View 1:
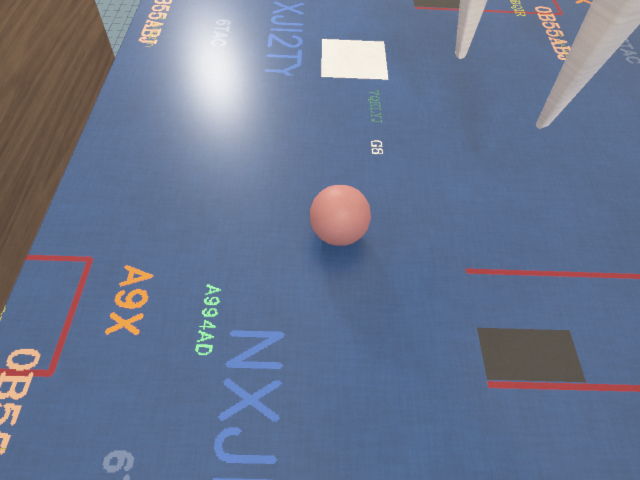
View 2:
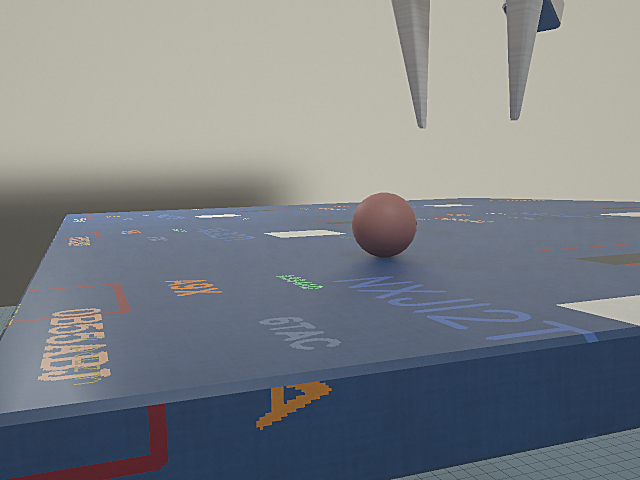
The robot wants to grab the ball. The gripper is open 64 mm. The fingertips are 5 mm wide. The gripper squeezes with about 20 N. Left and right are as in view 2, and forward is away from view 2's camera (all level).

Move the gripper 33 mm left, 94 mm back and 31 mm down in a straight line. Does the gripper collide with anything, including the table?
No.
